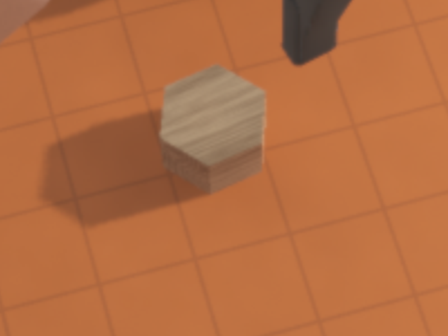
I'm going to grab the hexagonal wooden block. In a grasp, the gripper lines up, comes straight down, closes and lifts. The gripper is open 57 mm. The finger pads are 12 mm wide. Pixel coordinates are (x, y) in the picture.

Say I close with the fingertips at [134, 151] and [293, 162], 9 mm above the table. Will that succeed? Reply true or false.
true
